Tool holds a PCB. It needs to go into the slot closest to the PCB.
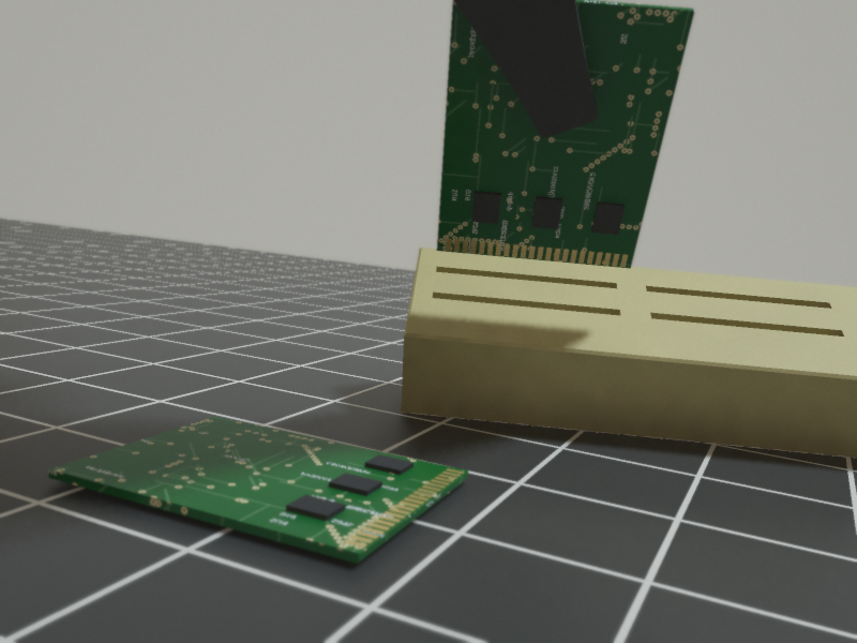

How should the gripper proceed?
It's lined up and straight, so push it straight in.
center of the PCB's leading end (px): x=533, y=258
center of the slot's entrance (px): x=526, y=303
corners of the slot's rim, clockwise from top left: x=432, y=292, x=620, y=309, x=620, y=315, x=431, y=297
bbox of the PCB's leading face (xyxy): [438, 247, 628, 268]
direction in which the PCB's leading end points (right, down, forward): [-0.05, 0.77, 0.64]
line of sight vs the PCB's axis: 55°
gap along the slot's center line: 14.5 mm
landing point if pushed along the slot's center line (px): x=525, y=304
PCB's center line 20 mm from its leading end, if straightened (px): x=544, y=186
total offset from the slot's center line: 0.4 mm
